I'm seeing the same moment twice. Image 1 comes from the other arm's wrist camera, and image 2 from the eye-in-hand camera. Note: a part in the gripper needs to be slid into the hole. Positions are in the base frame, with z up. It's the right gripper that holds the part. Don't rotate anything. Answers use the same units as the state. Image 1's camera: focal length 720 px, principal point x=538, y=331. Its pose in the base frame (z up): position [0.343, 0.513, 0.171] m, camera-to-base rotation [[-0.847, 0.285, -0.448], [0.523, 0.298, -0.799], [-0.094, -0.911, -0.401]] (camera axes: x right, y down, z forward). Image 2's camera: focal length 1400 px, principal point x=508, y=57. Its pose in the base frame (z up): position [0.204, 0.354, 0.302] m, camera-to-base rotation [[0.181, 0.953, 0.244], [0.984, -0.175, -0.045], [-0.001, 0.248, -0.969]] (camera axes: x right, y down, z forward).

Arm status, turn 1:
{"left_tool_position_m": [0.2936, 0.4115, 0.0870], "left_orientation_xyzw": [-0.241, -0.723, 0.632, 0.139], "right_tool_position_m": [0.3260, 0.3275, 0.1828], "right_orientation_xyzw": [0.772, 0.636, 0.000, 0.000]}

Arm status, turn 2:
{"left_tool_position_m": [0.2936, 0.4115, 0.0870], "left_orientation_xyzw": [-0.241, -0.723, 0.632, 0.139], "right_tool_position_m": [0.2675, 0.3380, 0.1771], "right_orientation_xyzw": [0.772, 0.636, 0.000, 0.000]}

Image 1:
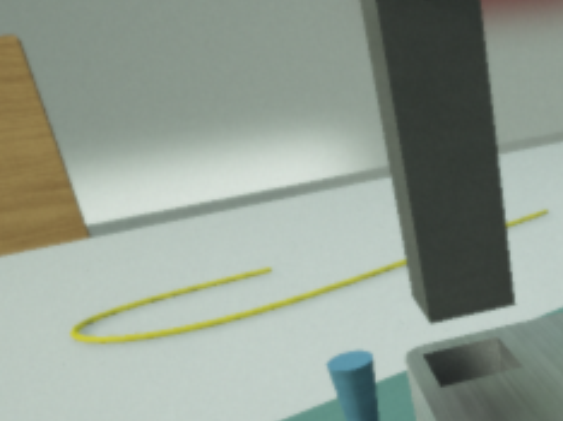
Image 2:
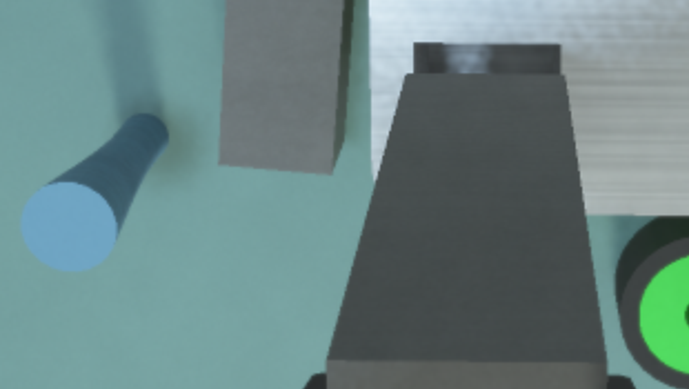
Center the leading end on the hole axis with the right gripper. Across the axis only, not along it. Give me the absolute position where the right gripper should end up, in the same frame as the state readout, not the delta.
[0.2675, 0.3380, 0.1771]
